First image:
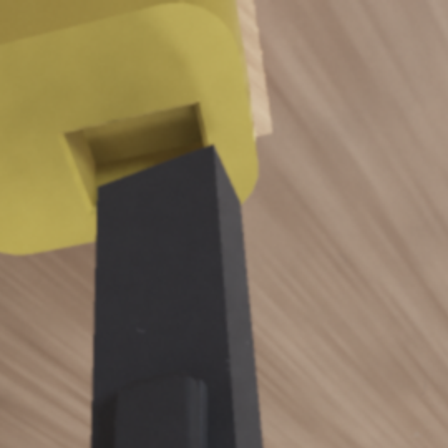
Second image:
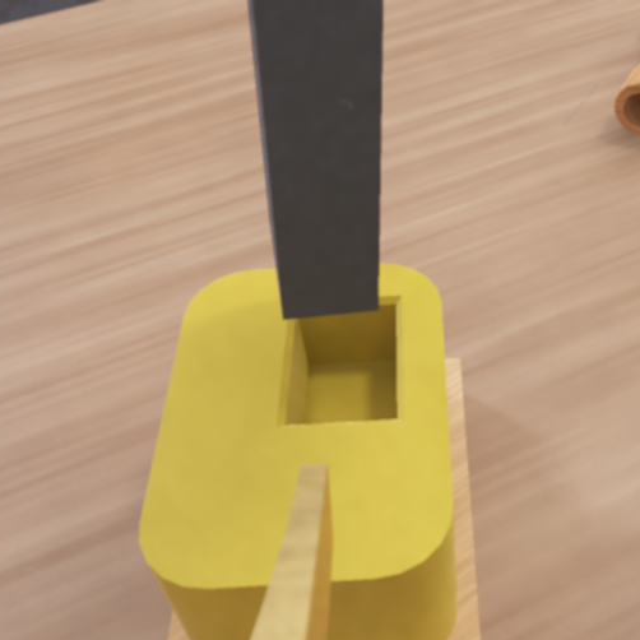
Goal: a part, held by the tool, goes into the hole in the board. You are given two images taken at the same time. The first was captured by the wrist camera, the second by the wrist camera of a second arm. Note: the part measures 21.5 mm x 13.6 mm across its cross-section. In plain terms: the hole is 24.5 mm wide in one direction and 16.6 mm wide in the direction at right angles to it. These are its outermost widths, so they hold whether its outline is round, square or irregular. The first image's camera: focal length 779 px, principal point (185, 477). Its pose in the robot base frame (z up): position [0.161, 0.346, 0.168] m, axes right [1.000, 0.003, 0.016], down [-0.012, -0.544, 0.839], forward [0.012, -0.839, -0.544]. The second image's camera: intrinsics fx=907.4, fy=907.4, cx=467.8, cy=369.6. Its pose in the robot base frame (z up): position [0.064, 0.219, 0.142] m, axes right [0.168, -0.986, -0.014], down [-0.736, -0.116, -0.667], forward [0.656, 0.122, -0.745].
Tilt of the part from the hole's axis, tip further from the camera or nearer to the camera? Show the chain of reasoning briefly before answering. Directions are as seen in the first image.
Tip at (169, 194)
30 mm back along its center line: (174, 332)
If it were straight, that would be at (171, 319)
The difference has a component of 13.1 px further from the camera
At about 4.55 px/mm, that's 13.1 / 4.55 = 2.9 mm
Its rear end leans asin(2.9 / 30) = 6° that way, so its tip points nearer to the camera
Answer: nearer
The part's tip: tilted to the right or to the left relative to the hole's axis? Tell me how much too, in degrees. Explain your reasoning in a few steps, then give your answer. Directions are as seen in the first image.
Tip at (169, 194)
30 mm back along its center line: (174, 332)
If it were straight, that would be at (171, 319)
The difference has a component of 4.3 px to the right
At about 6.43 px/mm, that's 4.3 / 6.43 = 0.7 mm
Its rear end leans asin(0.7 / 30) = 1° that way, so its tip points to the left
Answer: left, 1 degree
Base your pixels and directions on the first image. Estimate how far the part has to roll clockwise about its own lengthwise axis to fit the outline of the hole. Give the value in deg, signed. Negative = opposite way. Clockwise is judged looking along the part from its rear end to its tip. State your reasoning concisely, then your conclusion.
Across its tip, its midline runs from (115, 214) to (227, 174)
Matched to the hole, that would run from (111, 206) to (230, 182)
So it's rolled about 10° anticlockwise
Answer: 10
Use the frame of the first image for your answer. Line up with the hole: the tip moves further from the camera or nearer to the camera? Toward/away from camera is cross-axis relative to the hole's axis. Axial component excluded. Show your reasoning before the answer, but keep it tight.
The first image: tip at (169, 194), hole at (140, 161)
The second image: tip at (321, 264), hole at (343, 356)
Let g be the gap along the axis, d the offset away from the first image's camera, and s the offset to the right in the first image
s ≈ 5.4 mm
In the first image it looks 5.0 mm out along the axis: 0.57 g + 0.82 d - 0.02 s = 5.0
In the second image it looks 14.0 mm out along the axis: 0.69 g - 0.3 d + 0.66 s = 14.0
Solving: g = 13.7 mm, d = -3.3 mm
Answer: further
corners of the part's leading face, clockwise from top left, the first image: (97, 186), (213, 143), (240, 202), (131, 239)
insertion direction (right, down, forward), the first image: [-0.02, -0.84, 0.54]
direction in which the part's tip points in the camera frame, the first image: [-0.03, -0.89, 0.46]
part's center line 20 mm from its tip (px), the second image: (316, 151)
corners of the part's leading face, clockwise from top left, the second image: (269, 222), (356, 215), (379, 310), (282, 320)
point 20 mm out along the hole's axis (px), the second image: (326, 259)
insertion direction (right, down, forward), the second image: [0.01, 0.67, 0.75]
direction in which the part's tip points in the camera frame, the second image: [-0.08, 0.67, 0.74]
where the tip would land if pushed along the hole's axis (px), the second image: (333, 329)
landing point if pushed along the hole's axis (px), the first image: (169, 146)
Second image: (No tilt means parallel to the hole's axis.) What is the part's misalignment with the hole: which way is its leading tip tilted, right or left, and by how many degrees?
Left, 6 degrees
